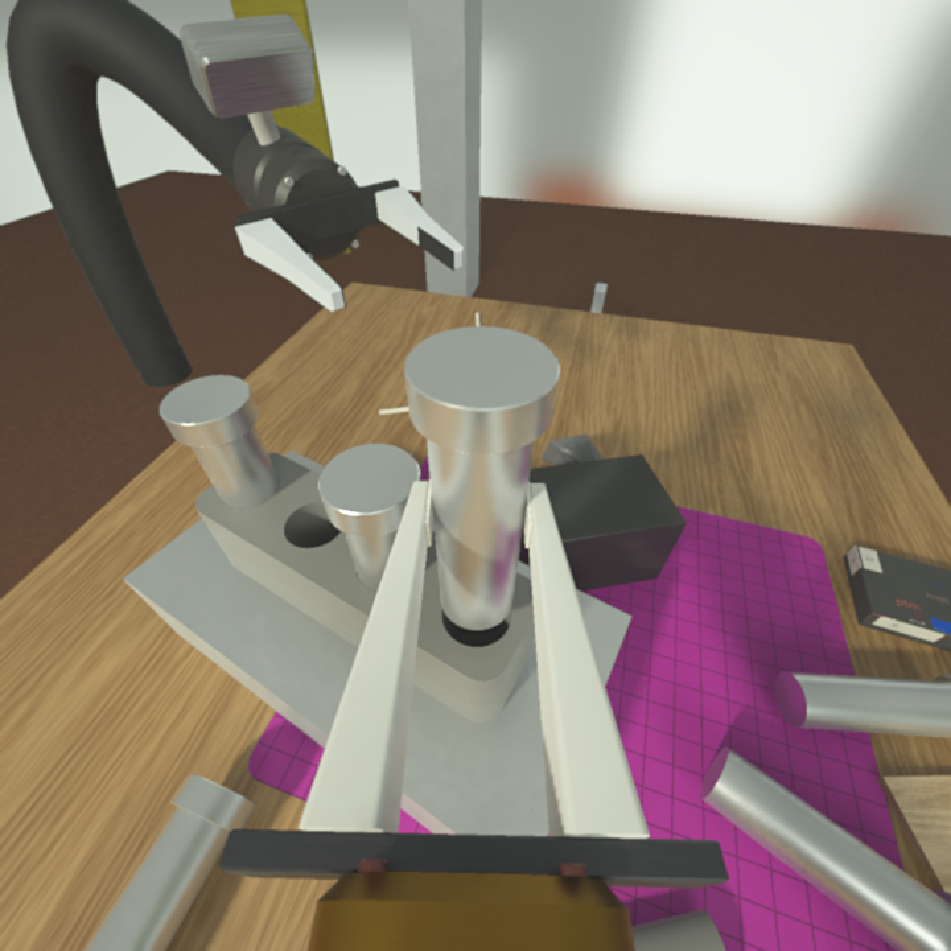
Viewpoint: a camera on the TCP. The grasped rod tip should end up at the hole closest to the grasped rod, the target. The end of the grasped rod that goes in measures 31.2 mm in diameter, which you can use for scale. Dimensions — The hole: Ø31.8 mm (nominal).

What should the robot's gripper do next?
It's lined up and straight, so push it straight in.
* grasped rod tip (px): (476, 595)
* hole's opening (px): (476, 613)
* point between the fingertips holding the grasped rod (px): (479, 492)
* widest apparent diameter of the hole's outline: 70 px
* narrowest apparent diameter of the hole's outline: 64 px
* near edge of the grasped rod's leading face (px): (476, 629)
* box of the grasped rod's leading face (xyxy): [440, 565, 512, 629]
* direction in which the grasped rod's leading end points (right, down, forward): [-0.01, 0.71, 0.71]
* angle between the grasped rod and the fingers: 90 degrees
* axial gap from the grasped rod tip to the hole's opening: 15 mm
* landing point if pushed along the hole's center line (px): (476, 612)
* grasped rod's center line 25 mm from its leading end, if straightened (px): (477, 562)
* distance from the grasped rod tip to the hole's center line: 0 mm
